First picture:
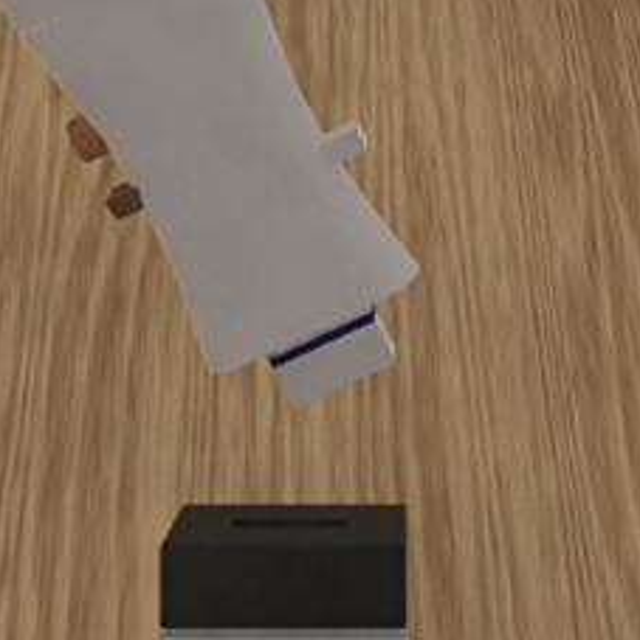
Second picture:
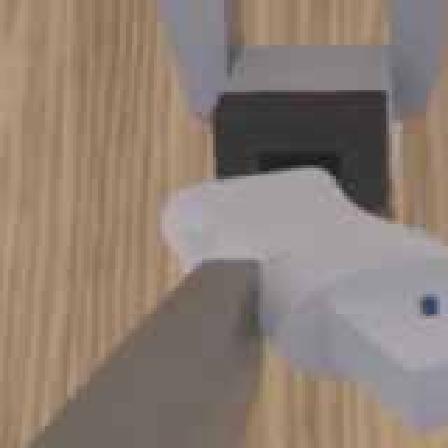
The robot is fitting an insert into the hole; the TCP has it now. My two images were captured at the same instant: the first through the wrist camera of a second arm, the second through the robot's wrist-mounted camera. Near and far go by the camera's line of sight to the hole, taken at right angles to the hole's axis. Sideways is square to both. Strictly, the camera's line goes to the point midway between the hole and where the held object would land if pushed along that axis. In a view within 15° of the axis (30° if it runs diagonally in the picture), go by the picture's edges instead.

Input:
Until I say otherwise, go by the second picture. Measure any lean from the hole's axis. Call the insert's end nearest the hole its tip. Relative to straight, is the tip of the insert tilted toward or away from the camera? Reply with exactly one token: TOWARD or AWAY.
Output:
AWAY
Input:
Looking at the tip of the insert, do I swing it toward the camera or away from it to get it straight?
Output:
Toward
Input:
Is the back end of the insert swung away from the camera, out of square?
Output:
No
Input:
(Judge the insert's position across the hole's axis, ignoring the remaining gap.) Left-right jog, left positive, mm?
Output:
-6 mm
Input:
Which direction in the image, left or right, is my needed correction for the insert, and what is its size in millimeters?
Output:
Right, 6 mm
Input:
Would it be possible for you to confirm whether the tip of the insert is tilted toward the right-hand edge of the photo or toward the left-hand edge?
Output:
It is tilted toward the left-hand edge.
